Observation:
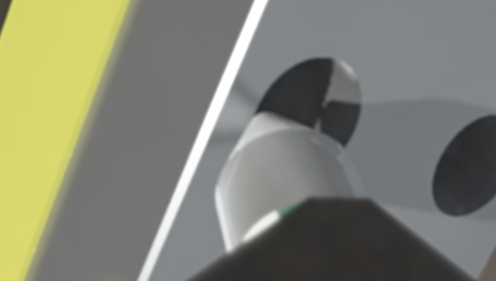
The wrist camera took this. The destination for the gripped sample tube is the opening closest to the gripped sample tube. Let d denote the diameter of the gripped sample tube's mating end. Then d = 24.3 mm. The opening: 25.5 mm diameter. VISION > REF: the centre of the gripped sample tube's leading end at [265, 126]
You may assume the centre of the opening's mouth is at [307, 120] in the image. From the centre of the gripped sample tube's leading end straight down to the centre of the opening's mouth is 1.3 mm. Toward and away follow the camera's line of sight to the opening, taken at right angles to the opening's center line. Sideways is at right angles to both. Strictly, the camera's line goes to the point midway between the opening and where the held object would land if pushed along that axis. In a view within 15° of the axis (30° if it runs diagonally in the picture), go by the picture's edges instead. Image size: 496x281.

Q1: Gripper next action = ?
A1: Tilt the gripped sample tube's rear end 16° up in the image and 15° away from the camera, pivoting on its tip. Shift the gripped sample tube 6 mm up in the image and 9 mm away from the camera. Then guide it straight in.
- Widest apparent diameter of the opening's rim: 134 px
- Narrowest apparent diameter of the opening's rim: 97 px
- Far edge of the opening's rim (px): [344, 149]
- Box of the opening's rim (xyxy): [251, 57, 361, 179]
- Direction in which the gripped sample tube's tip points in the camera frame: [-0.18, -0.62, 0.77]
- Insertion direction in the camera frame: [-0.54, -0.52, 0.67]
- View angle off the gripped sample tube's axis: 31°
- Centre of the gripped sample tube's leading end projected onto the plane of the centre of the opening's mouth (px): [261, 124]
